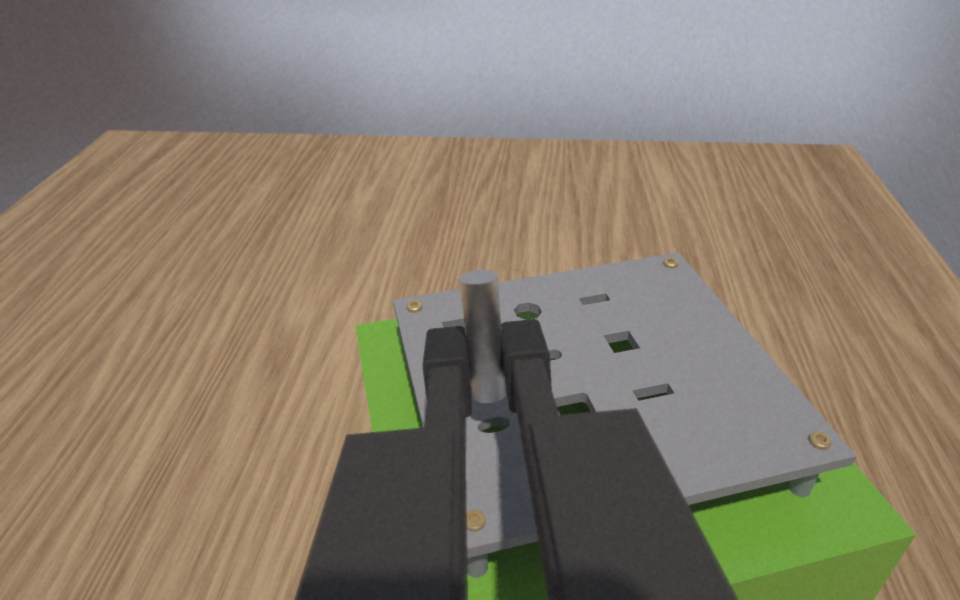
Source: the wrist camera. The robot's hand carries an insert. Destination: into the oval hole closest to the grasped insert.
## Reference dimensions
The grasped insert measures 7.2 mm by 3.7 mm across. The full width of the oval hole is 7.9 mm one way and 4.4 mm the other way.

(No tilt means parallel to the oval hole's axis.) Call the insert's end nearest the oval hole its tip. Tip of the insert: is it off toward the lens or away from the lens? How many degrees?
Away from the lens, 7.4°
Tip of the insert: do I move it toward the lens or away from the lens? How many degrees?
Toward the lens, 7.4°
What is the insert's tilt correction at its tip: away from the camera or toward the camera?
The tip needs 7.4° toward the camera.
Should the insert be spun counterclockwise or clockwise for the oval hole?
Counterclockwise
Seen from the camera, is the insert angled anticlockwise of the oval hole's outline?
No
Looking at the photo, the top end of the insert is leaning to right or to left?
left
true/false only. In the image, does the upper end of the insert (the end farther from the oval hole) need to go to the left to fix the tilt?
false
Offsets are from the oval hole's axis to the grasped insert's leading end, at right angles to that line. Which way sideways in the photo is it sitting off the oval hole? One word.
left
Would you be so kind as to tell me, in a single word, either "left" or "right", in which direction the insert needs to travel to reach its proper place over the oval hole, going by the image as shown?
right
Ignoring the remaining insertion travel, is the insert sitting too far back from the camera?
No.
